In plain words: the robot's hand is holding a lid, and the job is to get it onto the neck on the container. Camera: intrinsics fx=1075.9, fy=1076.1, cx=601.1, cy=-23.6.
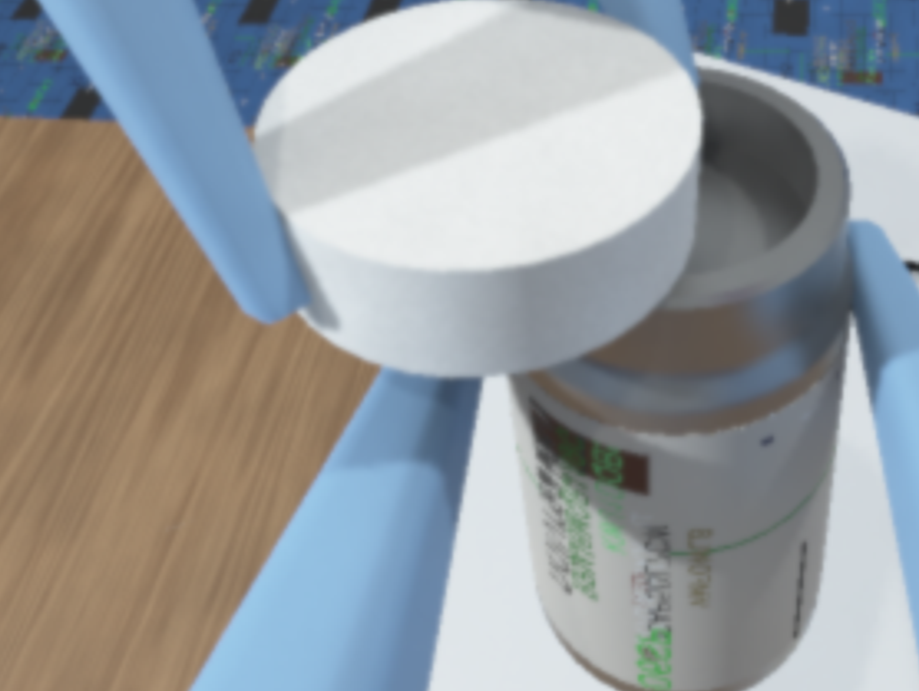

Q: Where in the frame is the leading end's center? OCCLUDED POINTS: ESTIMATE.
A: (487, 210)

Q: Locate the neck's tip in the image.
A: (670, 165)

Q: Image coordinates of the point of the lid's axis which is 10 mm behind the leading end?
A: (483, 142)

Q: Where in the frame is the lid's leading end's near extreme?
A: (480, 379)

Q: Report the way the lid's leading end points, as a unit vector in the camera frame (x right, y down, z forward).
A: [0.00, 0.87, 0.49]

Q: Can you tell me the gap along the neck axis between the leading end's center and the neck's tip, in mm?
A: 1 mm

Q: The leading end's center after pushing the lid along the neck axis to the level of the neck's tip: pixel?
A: (488, 219)

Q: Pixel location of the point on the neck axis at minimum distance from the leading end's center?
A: (670, 156)

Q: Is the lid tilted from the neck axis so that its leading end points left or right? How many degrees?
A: left, 3°

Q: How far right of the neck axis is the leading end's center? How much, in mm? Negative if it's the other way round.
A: -22

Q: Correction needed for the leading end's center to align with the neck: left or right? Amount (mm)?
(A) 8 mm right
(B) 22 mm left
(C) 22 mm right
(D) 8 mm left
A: C

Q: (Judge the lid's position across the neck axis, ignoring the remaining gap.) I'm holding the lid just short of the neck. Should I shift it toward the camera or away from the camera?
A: I should shift it away from the camera.

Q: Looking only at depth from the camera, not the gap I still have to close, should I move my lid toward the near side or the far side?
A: Toward the far side.
